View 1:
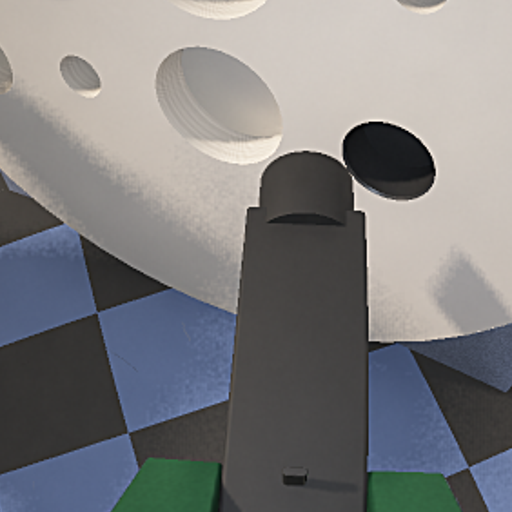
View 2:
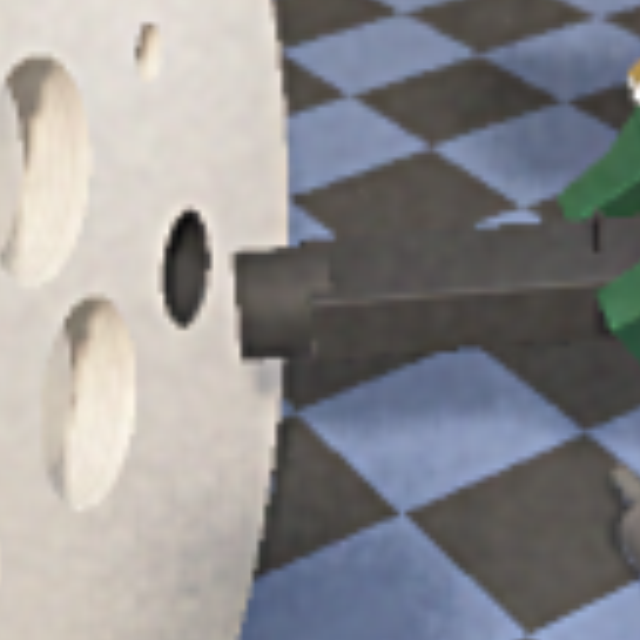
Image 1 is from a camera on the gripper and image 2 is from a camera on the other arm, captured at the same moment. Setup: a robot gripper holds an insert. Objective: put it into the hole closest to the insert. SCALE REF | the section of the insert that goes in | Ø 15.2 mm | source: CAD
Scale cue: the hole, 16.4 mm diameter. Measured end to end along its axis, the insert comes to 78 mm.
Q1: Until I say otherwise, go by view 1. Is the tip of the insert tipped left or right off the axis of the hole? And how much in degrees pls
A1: Left, 23 degrees
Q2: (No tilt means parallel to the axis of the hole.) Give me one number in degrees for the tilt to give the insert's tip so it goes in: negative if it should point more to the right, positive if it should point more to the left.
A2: -23°
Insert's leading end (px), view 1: (306, 181)
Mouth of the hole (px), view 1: (387, 162)
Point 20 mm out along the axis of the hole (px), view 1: (345, 239)
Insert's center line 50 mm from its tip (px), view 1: (293, 488)
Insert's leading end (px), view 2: (236, 306)
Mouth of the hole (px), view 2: (186, 268)
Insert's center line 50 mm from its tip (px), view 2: (594, 277)
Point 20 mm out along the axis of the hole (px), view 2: (317, 276)
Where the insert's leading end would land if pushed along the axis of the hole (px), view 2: (159, 301)
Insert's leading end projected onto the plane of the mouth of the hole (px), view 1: (333, 141)
